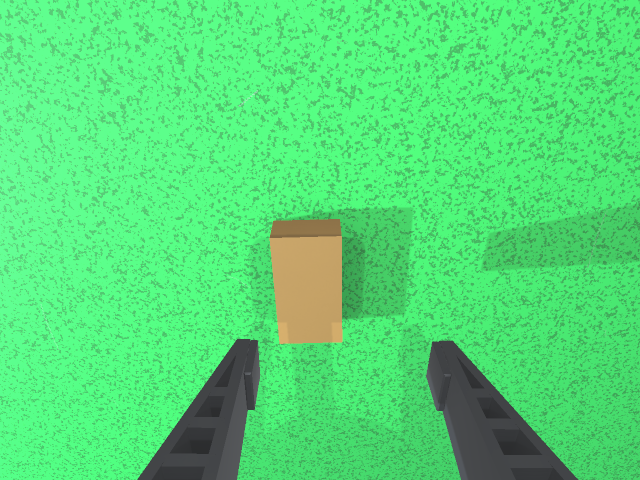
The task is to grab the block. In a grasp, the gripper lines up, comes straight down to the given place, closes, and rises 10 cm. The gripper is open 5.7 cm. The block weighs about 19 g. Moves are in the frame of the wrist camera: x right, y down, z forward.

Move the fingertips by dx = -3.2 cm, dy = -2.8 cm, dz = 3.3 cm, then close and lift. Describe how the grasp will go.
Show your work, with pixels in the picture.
Open fingertips: [193, 267] and [331, 268]
Their height above the table: 0.5 cm
Way in: a finger hits the block at [333, 264].
Answer: A finger hits the block on the way in.

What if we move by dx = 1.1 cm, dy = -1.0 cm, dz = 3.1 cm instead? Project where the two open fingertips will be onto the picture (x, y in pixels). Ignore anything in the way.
[297, 310] and [437, 311]

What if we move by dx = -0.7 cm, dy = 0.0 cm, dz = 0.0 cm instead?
[237, 356] and [407, 357]

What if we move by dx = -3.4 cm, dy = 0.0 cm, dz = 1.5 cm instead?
[173, 346] and [326, 347]

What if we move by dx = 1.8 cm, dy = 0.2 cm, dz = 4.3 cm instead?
[313, 334] and [443, 335]

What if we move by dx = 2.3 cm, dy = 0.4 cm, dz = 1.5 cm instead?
[326, 355] and [479, 357]

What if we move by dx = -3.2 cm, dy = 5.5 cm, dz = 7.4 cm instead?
[217, 425] and [329, 426]

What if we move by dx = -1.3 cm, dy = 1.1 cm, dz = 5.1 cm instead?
[246, 349] and [371, 350]
